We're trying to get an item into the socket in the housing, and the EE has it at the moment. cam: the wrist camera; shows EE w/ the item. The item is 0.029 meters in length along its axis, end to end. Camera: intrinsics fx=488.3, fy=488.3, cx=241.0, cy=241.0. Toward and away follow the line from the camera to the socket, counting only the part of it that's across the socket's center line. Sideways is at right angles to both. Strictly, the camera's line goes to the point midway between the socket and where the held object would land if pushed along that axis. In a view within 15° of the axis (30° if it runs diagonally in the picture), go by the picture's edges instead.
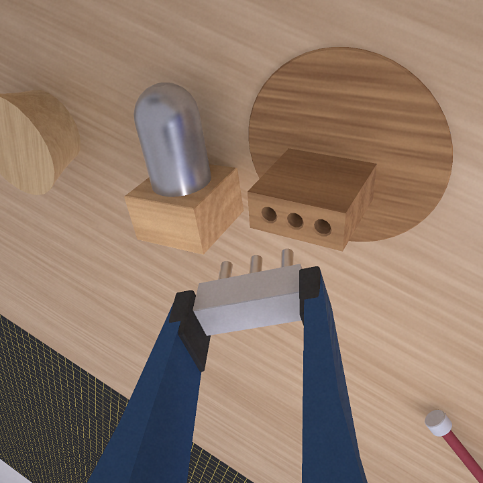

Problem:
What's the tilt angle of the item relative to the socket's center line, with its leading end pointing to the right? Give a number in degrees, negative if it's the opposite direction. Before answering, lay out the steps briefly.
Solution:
Leading end at (256, 259)
20 mm back along its center line: (252, 296)
If it were straight, that would be at (230, 292)
The difference has a component of 19.9 px to the right
At about 2.89 px/mm, that's 19.9 / 2.89 = 6.9 mm
Its rear end leans asin(6.9 / 20) = 20° that way, so its leading end points to the left
So: -20
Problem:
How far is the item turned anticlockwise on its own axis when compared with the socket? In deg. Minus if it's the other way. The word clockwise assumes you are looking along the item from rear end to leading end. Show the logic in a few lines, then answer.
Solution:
Across its leading end, its midline runs from (221, 266) to (293, 252)
Matched to the socket, that would run from (219, 259) to (294, 259)
So it's rolled about 15° anticlockwise
So: 15
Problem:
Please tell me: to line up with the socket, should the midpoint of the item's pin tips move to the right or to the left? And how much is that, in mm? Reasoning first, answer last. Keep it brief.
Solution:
Leading end at (256, 259), socket at (294, 221)
Gap along the axis ≈ 28.5 mm
Pushed straight in, it lands at (287, 219)
Its miss has a component of 6.1 px to the left
Scale that way ≈ 2.41 px/mm
Offset = 6.1 / 2.41 = 2.5 mm
So: right, 2.5 mm
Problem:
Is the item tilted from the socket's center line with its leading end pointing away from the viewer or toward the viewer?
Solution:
away
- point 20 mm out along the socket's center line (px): (273, 248)
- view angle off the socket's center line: 41 degrees
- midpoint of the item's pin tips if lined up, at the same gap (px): (263, 261)
